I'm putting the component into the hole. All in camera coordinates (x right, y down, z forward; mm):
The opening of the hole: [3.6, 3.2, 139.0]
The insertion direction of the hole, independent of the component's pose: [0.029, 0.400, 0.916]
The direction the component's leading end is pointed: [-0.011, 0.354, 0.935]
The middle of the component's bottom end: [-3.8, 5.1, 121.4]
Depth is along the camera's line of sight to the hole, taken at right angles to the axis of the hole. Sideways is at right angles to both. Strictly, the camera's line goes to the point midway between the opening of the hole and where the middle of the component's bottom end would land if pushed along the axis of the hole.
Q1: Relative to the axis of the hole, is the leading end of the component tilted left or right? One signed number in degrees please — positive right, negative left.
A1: -2

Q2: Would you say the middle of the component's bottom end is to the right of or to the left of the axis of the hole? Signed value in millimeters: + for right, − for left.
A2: -7.5

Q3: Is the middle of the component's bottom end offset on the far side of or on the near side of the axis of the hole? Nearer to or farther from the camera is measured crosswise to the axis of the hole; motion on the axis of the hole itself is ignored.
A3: Near side
